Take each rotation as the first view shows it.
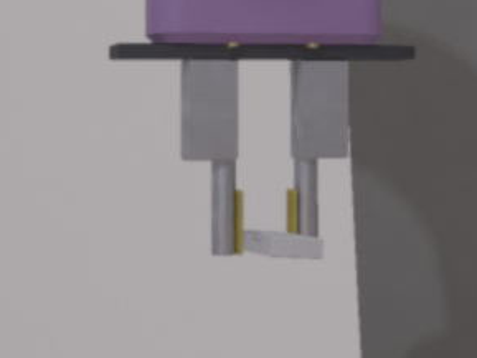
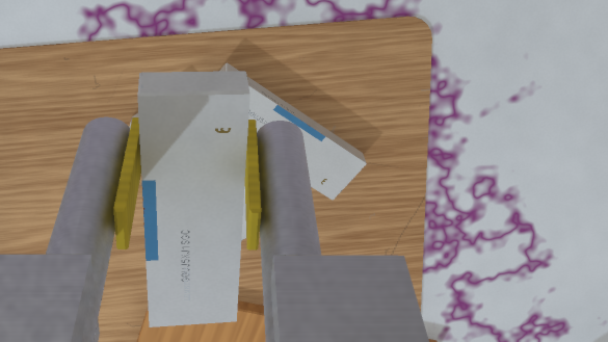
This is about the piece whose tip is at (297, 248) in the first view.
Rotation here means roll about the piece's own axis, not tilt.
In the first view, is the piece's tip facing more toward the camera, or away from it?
Toward

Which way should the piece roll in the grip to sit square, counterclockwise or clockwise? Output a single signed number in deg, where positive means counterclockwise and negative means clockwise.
4
